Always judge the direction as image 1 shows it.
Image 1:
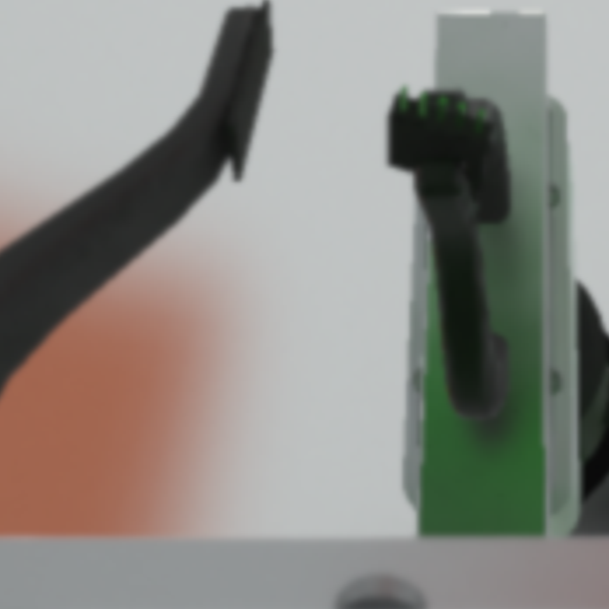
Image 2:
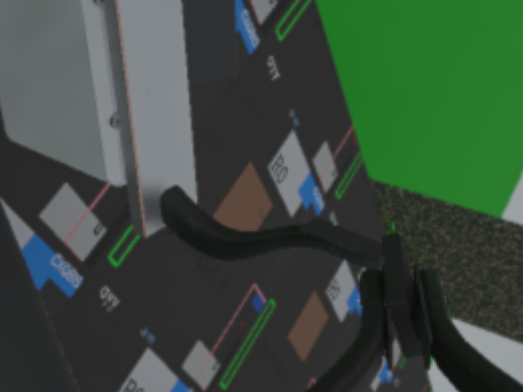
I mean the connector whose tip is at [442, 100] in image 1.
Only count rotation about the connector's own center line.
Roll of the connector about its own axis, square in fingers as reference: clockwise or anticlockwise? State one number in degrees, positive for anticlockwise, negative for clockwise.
-16

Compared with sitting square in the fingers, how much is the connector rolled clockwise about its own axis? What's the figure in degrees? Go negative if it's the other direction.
16
